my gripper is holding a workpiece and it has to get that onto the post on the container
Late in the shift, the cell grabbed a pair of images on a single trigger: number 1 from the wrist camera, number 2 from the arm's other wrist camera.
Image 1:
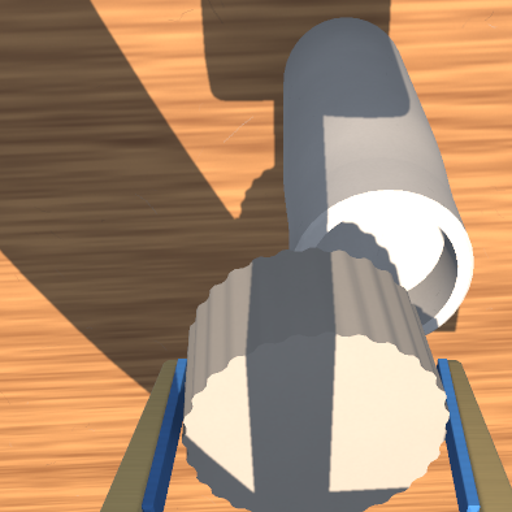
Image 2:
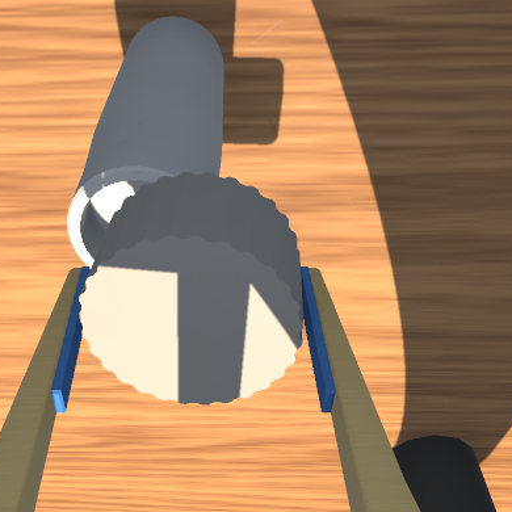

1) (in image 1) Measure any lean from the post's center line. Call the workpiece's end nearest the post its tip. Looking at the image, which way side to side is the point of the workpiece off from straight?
Left
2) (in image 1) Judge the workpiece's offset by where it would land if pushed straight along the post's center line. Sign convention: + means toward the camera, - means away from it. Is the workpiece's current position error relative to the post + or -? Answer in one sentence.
The error is -.
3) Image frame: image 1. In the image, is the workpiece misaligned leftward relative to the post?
Yes
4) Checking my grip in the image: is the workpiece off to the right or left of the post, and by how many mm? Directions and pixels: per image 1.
Left, 18.9 mm
